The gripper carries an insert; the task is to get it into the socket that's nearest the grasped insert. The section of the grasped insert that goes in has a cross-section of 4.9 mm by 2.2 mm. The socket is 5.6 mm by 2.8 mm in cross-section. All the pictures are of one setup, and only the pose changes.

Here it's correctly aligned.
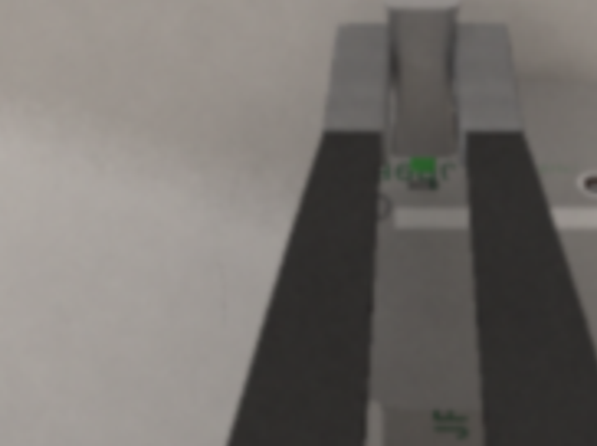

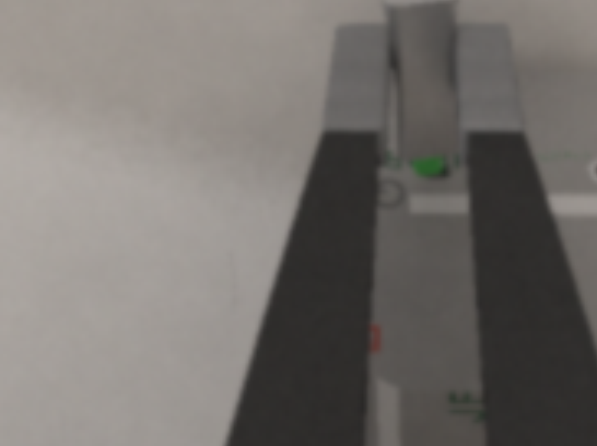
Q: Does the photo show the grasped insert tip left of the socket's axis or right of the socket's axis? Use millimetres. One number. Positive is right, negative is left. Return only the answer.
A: -1.5

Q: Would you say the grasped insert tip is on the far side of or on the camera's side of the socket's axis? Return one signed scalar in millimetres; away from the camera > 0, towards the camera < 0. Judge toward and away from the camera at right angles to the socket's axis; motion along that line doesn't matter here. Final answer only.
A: -3.1

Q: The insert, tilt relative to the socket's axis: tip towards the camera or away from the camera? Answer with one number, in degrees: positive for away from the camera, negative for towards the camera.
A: -3.5

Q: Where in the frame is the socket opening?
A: [436, 171]

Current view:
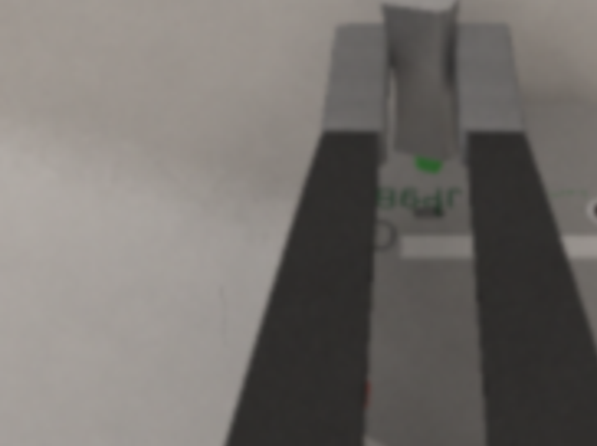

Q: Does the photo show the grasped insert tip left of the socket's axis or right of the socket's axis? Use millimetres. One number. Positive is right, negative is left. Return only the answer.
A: 0.0

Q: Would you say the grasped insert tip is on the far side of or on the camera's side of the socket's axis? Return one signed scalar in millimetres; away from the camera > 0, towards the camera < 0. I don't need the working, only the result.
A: 5.7

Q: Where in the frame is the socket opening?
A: [429, 211]

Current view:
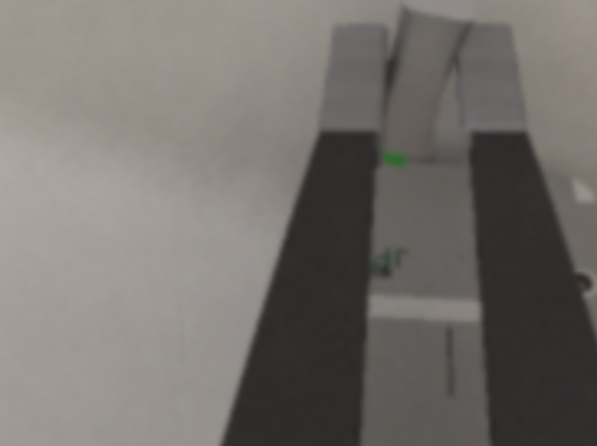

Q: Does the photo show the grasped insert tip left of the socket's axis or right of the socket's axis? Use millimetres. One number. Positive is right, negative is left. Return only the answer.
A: 1.5

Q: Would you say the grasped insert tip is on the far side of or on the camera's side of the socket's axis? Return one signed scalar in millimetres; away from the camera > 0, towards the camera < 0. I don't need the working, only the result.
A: -0.8

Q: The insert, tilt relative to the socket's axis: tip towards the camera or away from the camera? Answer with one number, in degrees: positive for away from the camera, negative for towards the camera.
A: 2.5

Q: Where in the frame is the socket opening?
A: [377, 271]

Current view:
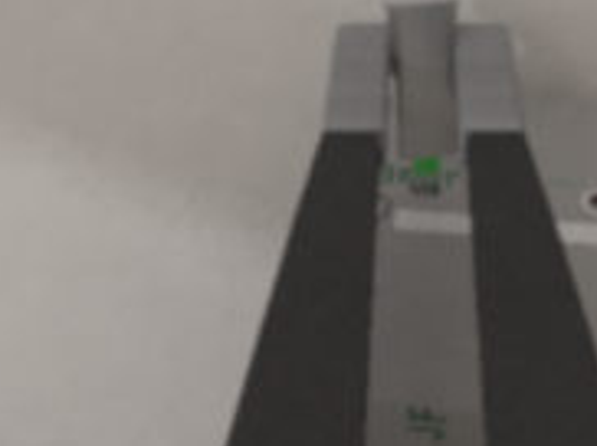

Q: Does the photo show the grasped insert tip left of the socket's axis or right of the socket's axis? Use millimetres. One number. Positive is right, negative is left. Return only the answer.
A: 0.2

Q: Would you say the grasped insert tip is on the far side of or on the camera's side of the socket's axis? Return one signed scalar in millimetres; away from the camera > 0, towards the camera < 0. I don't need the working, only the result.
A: 0.0

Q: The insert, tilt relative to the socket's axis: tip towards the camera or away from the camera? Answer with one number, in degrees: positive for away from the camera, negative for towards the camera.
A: -0.4

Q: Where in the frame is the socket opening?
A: [425, 189]

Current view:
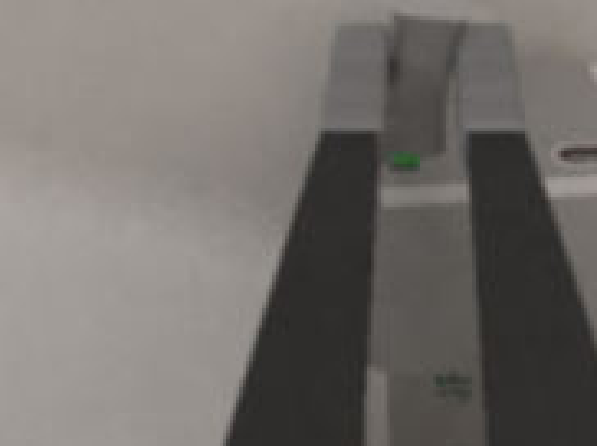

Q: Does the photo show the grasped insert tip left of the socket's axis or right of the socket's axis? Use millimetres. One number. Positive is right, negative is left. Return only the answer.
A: 0.3

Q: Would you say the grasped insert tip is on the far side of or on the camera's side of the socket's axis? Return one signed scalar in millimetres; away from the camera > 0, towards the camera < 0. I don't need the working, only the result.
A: -2.9

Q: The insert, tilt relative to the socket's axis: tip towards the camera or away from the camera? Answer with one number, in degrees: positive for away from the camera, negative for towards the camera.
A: 6.3

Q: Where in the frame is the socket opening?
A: [404, 164]

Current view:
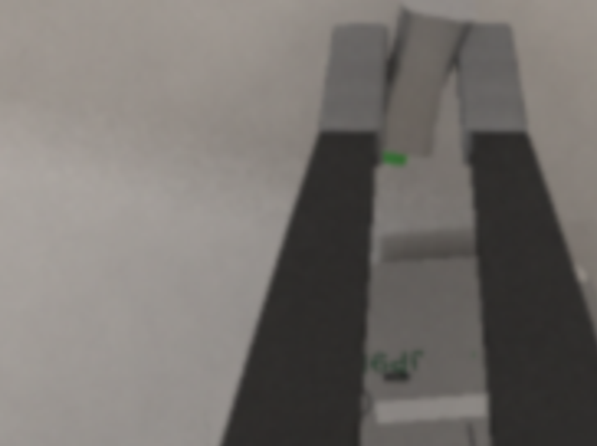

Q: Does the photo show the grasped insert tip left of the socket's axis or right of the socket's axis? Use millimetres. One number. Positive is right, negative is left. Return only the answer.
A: 0.1

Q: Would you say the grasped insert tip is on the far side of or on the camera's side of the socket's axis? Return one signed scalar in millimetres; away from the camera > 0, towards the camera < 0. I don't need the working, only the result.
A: -2.9

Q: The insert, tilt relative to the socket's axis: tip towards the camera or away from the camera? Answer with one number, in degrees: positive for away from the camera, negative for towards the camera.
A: 5.0

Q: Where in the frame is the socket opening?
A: [397, 375]

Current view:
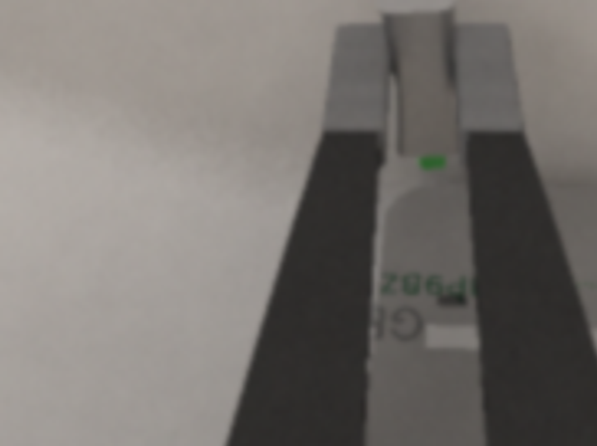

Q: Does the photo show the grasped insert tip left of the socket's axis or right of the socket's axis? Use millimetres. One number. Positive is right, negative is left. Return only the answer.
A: -3.8

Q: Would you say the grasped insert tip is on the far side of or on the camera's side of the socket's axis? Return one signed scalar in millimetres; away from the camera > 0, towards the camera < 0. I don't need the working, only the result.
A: 6.2

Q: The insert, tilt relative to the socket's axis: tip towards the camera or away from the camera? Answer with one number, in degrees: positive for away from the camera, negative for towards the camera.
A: 2.4

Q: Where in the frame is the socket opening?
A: [452, 299]
